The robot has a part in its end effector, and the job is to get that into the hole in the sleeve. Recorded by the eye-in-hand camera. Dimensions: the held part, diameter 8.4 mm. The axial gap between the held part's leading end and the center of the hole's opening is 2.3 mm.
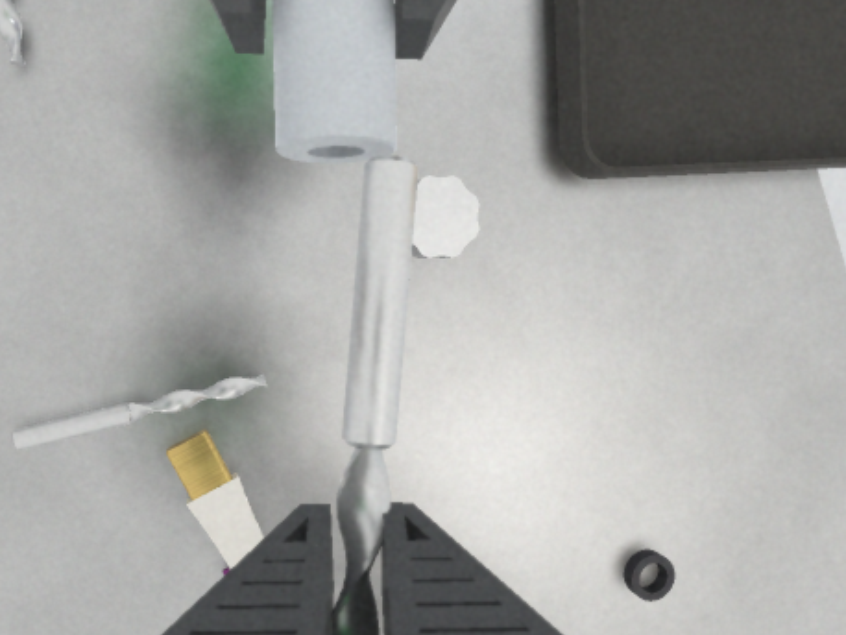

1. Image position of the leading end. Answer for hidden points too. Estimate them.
(391, 161)
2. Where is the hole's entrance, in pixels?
(336, 152)
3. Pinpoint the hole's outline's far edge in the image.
(337, 157)
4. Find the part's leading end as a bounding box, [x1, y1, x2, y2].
[370, 155, 413, 166]
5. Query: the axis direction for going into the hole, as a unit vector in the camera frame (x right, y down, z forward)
[-0.02, -1.00, -0.06]
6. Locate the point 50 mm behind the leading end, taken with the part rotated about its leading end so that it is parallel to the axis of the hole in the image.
(396, 482)
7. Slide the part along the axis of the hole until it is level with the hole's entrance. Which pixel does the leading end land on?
(391, 145)
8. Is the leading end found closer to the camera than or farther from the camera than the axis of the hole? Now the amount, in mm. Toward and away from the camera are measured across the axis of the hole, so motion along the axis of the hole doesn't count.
closer, 3.6 mm
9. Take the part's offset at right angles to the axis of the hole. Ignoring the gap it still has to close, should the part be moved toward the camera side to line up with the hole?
No
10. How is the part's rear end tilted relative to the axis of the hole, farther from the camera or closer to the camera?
closer
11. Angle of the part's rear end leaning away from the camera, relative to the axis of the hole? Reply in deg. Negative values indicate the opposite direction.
-3
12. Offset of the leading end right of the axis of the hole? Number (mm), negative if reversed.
8.6
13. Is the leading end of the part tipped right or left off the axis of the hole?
right
